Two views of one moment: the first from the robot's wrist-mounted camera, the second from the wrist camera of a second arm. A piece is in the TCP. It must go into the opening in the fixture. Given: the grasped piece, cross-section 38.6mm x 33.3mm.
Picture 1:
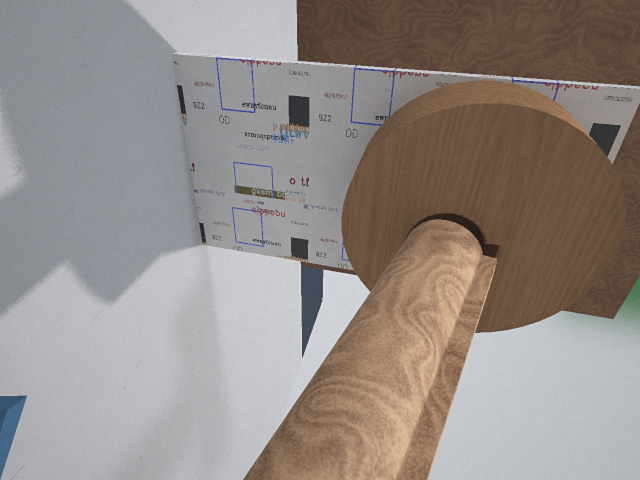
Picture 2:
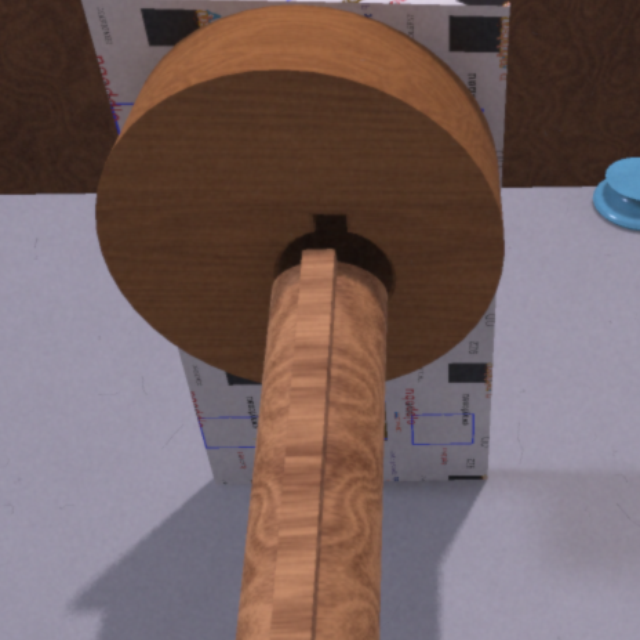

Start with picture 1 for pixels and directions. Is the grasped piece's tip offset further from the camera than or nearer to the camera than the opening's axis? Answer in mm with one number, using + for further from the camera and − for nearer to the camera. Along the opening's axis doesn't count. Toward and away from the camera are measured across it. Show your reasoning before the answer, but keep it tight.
Picture 1: tip at (443, 252), opening at (444, 247)
Picture 2: tip at (330, 292), opening at (335, 277)
Let g be the gap along the axis, d the offset away from picture 1's camera, and s the offset to the right in picture 1
s ≈ -0.6 mm
In picture 1 it looks 2.2 mm out along the axis: 0.55 g + 0.84 d = 2.2
In picture 2 it looks 4.6 mm out along the axis: 0.65 g - 0.27 d - 0.71 s = 4.6
Solving: g = 5.9 mm, d = -1.2 mm
Answer: -1.2
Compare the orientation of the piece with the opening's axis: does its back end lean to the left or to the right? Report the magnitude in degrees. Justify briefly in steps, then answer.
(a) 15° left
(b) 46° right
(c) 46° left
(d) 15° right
Tip at (443, 252)
50 mm back along its center line: (406, 323)
If it were straight, that would be at (443, 333)
The difference has a component of 37.3 px to the left
At about 2.96 px/mm, that's 37.3 / 2.96 = 12.6 mm
Its back end leans asin(12.6 / 50) = 15° that way, so its tip points to the right
Answer: a
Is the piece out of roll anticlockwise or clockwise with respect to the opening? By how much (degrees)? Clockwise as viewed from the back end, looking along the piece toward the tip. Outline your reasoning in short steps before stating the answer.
Across its tip, its midline runs from (403, 241) to (486, 263)
Matched to the opening, that would run from (403, 240) to (486, 265)
So it's rolled about 2° anticlockwise
Answer: Anticlockwise, 2°
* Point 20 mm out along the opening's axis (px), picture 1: (445, 273)
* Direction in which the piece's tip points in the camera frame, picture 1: [0.48, -0.48, 0.73]
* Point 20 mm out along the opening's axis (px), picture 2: (329, 323)
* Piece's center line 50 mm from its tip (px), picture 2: (320, 448)
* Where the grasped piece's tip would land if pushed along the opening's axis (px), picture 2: (332, 280)
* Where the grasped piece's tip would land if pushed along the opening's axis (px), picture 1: (443, 245)
